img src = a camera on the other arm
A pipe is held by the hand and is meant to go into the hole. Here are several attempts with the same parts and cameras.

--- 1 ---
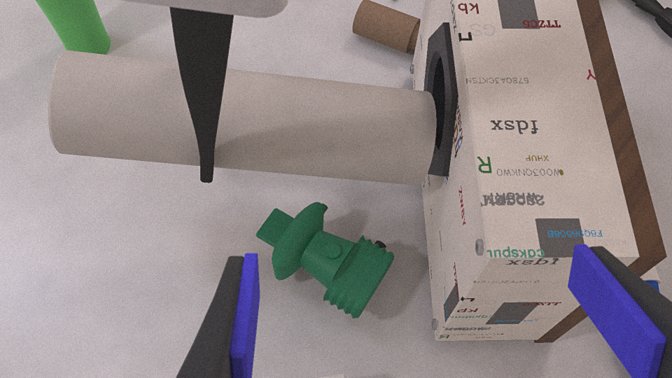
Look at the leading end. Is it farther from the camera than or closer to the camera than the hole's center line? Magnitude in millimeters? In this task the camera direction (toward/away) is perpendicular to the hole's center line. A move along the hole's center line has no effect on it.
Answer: 6 mm closer

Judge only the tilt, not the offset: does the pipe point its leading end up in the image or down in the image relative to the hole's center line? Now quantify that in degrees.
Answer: 6 degrees down

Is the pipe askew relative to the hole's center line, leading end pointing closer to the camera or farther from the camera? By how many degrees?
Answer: 7 degrees farther

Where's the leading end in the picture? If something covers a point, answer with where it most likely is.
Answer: (421, 138)

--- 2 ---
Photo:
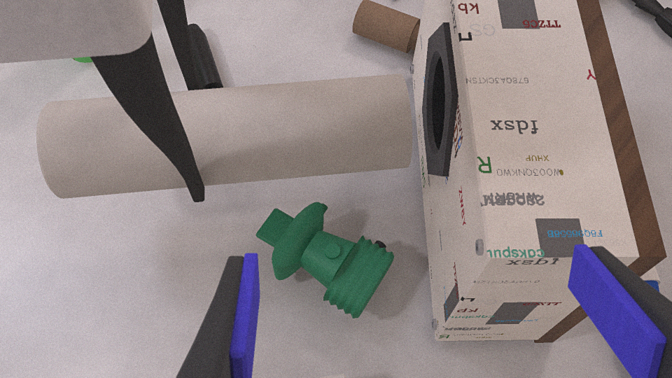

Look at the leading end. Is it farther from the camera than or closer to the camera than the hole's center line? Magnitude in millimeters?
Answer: 5 mm closer

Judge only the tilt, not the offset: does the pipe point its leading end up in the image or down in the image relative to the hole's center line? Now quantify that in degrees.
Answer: 5 degrees up

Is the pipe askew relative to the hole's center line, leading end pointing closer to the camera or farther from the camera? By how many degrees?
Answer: 3 degrees farther

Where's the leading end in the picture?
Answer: (403, 121)

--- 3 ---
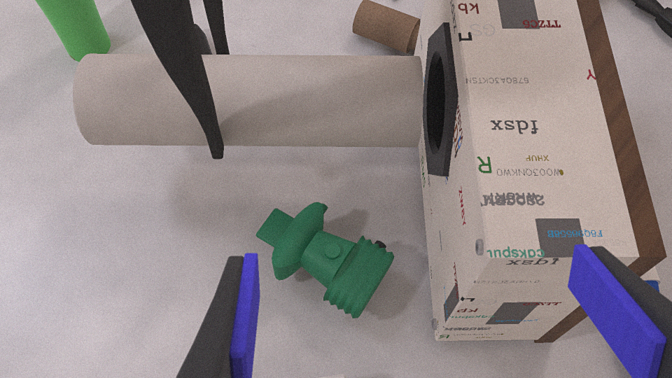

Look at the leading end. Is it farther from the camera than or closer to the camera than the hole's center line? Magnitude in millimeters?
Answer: 5 mm farther

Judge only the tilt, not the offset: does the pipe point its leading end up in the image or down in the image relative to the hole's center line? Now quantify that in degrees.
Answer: 1 degree down

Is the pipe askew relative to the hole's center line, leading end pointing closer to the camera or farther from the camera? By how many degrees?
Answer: 2 degrees closer

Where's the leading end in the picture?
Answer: (417, 102)

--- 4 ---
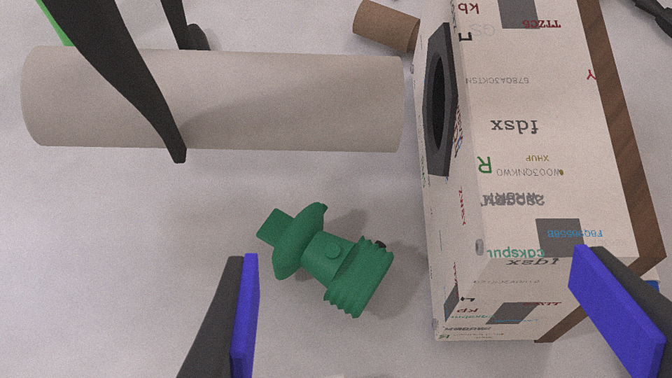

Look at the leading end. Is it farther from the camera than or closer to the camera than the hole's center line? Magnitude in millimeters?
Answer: 7 mm closer

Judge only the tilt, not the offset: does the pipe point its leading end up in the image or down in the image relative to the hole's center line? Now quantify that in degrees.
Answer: 2 degrees down

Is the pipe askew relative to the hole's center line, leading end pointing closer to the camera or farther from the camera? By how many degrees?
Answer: 3 degrees farther

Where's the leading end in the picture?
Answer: (396, 105)

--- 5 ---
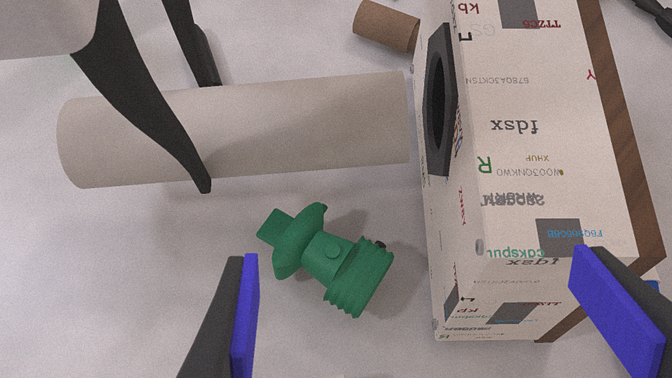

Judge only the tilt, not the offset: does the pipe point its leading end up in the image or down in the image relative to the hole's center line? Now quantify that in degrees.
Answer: 5 degrees up

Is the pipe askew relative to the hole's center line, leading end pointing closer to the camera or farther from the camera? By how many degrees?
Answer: 3 degrees closer

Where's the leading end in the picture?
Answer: (404, 117)

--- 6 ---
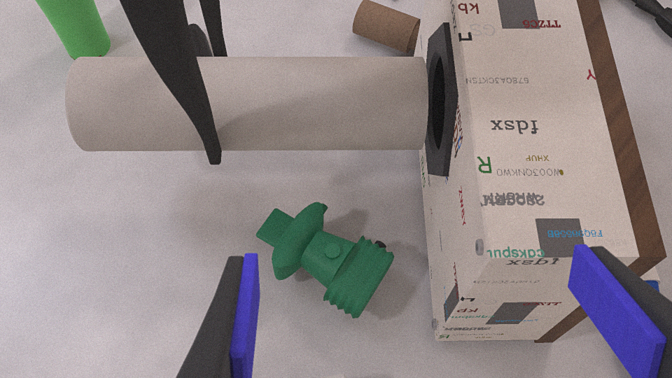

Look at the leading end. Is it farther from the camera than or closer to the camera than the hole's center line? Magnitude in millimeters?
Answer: 0 mm

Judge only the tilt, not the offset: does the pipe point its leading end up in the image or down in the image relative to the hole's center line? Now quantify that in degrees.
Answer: 0 degrees

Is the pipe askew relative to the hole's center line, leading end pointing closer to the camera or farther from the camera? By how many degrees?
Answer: 0 degrees

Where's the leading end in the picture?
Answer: (420, 103)

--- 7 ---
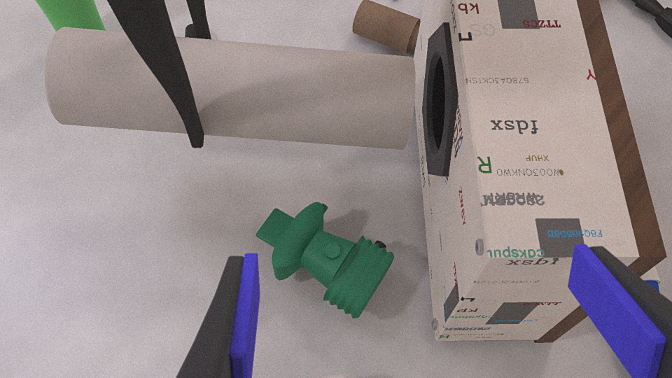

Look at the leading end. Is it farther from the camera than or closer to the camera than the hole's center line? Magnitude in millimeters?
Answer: 0 mm

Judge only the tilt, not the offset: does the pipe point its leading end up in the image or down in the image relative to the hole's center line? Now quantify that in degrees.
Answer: 5 degrees down

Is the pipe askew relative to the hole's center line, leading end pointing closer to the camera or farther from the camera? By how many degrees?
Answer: 2 degrees farther

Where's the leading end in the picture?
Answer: (406, 103)

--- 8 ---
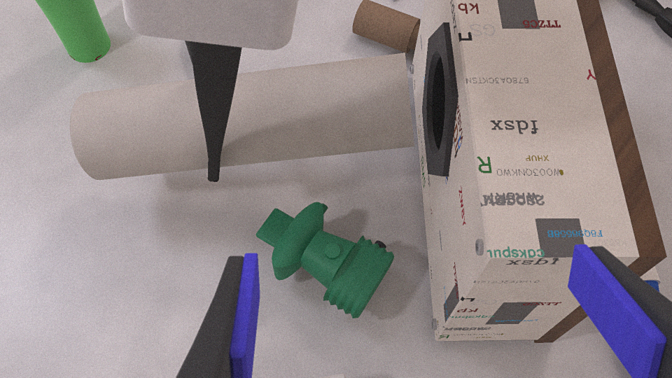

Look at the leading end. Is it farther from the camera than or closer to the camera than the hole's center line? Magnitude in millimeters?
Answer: 2 mm closer

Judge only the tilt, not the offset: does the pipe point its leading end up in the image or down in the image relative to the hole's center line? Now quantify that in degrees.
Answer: 6 degrees up

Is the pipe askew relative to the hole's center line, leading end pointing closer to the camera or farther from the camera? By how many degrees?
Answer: 8 degrees closer

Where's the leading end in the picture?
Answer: (409, 100)
